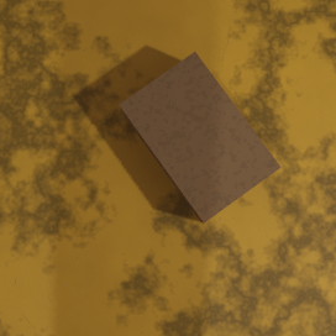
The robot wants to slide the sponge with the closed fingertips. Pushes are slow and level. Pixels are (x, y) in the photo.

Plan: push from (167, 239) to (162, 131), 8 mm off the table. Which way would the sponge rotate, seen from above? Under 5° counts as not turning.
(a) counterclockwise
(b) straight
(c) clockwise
c
